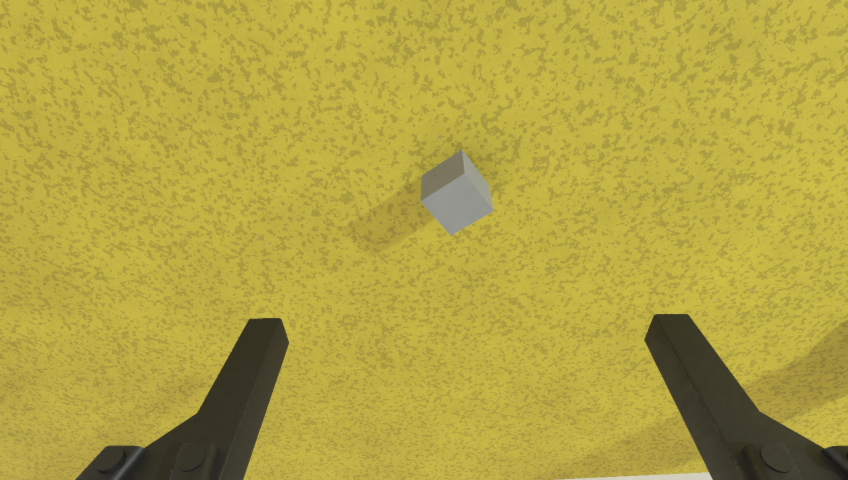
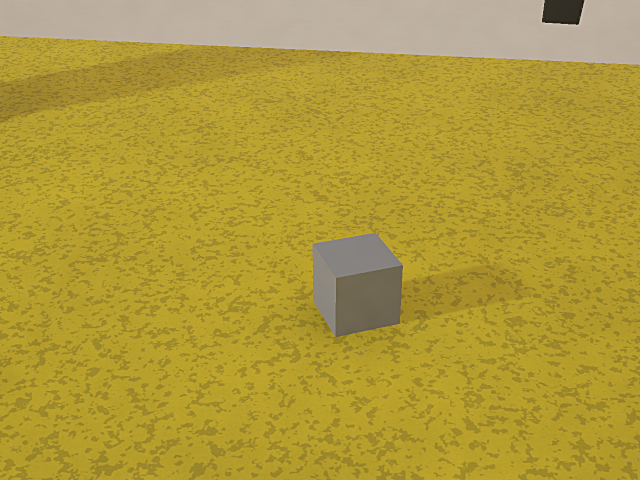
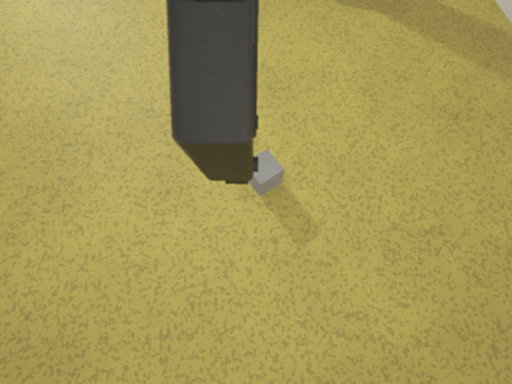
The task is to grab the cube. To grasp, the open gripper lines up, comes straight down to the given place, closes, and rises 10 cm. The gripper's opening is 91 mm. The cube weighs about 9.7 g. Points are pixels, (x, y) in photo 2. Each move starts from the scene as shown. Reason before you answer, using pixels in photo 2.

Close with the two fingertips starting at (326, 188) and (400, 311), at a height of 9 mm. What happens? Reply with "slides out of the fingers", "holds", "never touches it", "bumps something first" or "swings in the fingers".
Way in: clear.
The fingers overlap it by 13 mm from their tips.
They meet a corner or a slope.
That's too steep for friction to hold.
Answer: slides out of the fingers

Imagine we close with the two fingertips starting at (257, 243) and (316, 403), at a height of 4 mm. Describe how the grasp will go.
Way in: clear.
Between the pads: nothing. They close 8 mm to the side of it.
Answer: The fingers miss it, and close on air.

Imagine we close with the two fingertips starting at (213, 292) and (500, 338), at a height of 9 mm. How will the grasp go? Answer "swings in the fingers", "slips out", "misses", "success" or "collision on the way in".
Way in: clear.
The fingers overlap it by 13 mm from their tips.
They meet a corner or a slope.
That's too steep for friction to hold.
Answer: slips out
